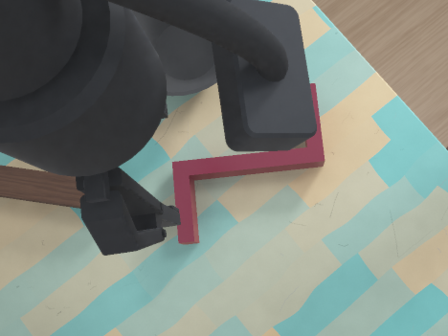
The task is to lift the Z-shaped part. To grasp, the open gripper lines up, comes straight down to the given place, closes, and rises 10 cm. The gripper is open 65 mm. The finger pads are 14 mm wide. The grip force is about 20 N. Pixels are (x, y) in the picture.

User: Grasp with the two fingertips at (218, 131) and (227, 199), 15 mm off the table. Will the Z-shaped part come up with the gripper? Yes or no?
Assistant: Yes
